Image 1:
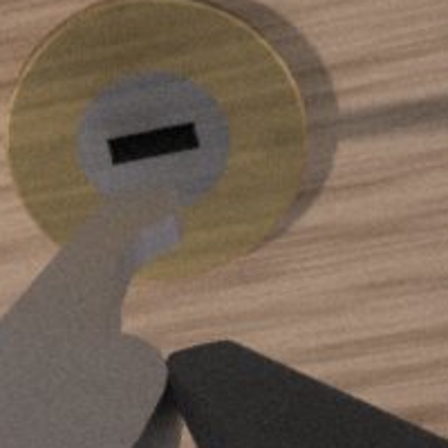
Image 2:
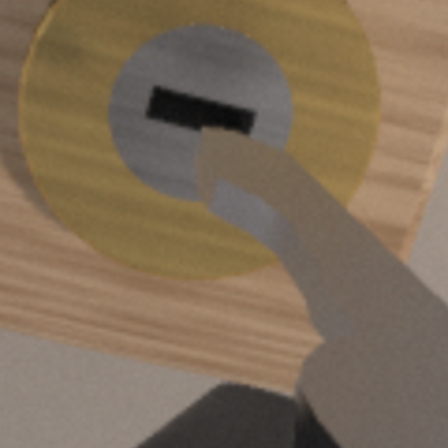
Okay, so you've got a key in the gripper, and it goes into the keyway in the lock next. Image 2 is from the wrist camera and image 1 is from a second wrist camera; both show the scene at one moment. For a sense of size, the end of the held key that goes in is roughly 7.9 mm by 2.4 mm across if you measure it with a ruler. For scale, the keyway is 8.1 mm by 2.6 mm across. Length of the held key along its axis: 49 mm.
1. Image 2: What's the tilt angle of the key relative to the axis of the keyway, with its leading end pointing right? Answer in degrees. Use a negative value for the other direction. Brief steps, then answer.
Leading end at (214, 145)
30 mm back along its center line: (431, 375)
If it were straight, that would be at (254, 342)
The difference has a component of 172.0 px right
At about 20.39 px/mm, that's 172.0 / 20.39 = 8.4 mm
Its tail end leans asin(8.4 / 30) = 16° that way, so its leading end points left
Answer: -16

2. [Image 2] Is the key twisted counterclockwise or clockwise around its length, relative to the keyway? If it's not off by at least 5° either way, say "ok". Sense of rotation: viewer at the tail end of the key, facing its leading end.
ok

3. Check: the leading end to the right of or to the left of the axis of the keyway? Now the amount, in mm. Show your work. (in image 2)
Leading end at (214, 145), keyway at (200, 114)
Gap along the axis ≈ 10.8 mm
Pushed straight in, it lands at (205, 99)
Its miss has a component of 6.9 px right
Scale that way ≈ 13.35 px/mm
Offset = 6.9 / 13.35 = 0.5 mm
Answer: right, 0.5 mm

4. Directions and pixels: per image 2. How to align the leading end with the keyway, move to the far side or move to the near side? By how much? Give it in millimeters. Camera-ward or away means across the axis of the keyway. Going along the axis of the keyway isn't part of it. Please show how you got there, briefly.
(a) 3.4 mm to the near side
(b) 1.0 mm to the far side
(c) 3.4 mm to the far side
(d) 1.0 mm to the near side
Image 2: leading end at (214, 145), keyway at (200, 114)
Image 1: leading end at (163, 193), keyway at (152, 143)
Let g be the gap along the axis, d the offset away from image 2's camera, and s the offset to the right in image 2
s ≈ 0.5 mm
In image 2 it looks 2.2 mm out along the axis: 0.3 g + 0.95 d - 0.01 s = 2.2
In image 1 it looks 4.2 mm out along the axis: 0.29 g - 0.85 d + 0.44 s = 4.2
Solving: g = 10.7 mm, d = -1.0 mm
Answer: b

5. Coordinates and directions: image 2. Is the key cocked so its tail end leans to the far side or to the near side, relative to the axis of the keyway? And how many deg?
far side, 9°

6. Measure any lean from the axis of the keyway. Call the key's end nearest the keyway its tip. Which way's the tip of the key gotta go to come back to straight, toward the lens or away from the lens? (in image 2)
Away
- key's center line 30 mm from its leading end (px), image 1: (35, 365)
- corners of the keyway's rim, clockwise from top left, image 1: (106, 139), (194, 121), (200, 147), (112, 165)
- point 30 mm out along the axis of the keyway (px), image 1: (178, 269)
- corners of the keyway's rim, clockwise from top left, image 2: (153, 84), (257, 111), (247, 143), (144, 117)
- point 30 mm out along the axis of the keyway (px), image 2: (230, 274)
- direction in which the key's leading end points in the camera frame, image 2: [-0.48, -0.33, 0.82]
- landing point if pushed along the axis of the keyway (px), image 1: (155, 155)

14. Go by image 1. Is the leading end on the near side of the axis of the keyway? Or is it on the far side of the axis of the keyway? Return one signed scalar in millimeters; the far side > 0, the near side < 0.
1.2

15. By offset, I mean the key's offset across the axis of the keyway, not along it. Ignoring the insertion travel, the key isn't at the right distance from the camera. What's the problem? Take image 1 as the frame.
It's too far from the camera.

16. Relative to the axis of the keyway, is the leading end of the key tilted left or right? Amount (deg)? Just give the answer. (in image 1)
right, 19°
